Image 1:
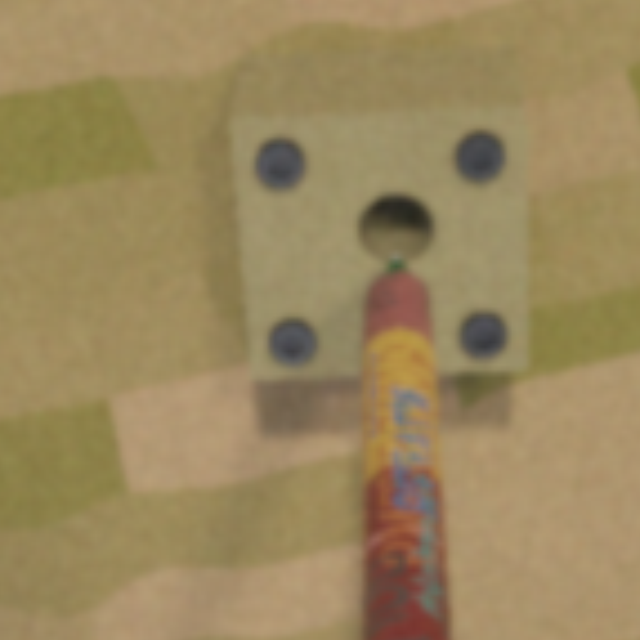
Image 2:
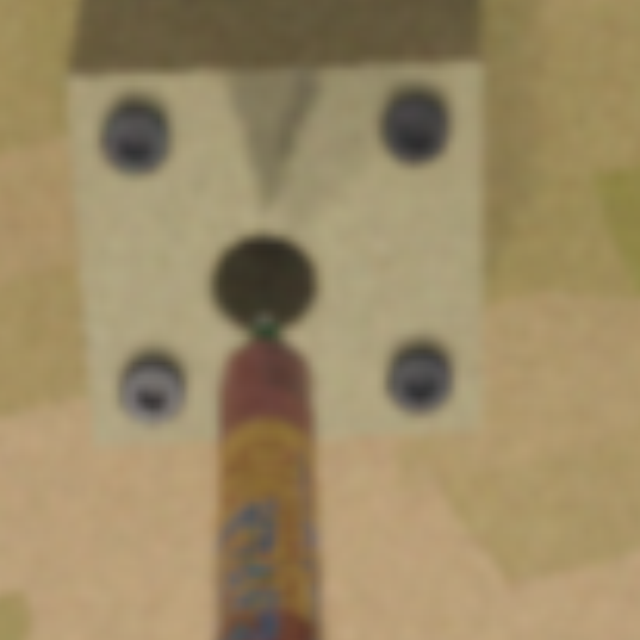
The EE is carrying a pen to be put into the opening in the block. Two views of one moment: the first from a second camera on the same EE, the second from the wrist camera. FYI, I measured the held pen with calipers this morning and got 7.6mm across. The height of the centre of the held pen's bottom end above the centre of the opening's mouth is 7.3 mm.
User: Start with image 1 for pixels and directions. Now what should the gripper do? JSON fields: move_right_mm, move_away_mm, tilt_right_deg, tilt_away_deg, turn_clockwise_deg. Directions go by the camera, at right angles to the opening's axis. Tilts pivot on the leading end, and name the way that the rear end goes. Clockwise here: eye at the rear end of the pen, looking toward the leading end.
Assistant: {"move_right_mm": 0.1, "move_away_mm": -0.1, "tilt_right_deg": 0, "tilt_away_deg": 0, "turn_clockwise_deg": 0}
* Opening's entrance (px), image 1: (396, 231)
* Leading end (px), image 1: (396, 257)
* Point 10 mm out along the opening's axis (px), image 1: (397, 266)
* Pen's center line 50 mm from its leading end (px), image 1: (402, 477)
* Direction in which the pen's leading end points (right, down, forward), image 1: [-0.02, -0.47, 0.88]
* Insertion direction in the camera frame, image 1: [-0.02, -0.47, 0.88]
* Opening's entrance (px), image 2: (264, 284)
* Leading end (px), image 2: (265, 318)
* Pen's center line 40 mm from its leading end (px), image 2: (268, 553)
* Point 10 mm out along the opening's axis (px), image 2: (265, 333)
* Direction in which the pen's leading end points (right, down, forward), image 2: [-0.02, -0.47, 0.88]
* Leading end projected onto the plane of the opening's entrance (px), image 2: (265, 283)
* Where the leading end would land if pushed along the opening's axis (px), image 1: (395, 232)
